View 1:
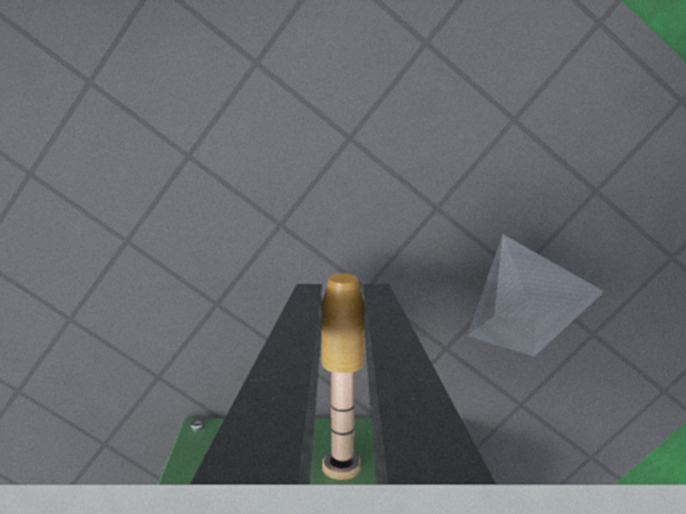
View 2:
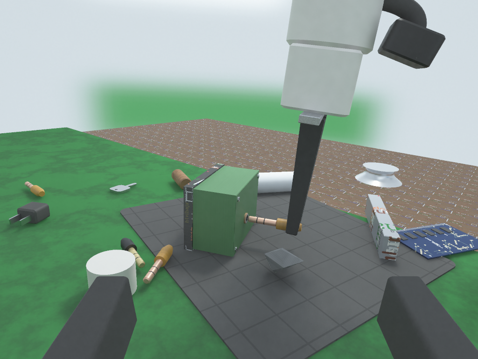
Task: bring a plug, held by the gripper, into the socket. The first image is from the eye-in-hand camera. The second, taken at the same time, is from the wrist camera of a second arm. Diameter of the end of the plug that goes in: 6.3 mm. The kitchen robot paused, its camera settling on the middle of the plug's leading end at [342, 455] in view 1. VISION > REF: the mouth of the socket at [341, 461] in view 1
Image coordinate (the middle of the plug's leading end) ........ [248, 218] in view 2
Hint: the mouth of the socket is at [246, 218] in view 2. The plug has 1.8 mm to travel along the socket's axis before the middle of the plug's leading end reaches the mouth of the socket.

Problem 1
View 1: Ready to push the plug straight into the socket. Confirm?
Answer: Yes. It's lined up and straight, so push it straight in.
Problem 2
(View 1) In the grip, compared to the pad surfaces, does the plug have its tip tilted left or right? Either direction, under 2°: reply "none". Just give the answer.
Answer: none
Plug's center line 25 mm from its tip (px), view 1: [342, 379]
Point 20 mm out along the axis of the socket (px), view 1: [341, 400]
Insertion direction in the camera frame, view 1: [0.00, 0.94, 0.33]
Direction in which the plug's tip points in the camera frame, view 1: [0.00, 0.94, 0.33]
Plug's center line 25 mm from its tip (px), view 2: [272, 222]
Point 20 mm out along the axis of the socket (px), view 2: [265, 221]
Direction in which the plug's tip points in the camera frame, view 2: [-0.96, -0.13, 0.26]
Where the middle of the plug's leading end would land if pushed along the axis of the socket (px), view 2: [246, 218]
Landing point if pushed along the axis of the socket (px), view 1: [342, 461]
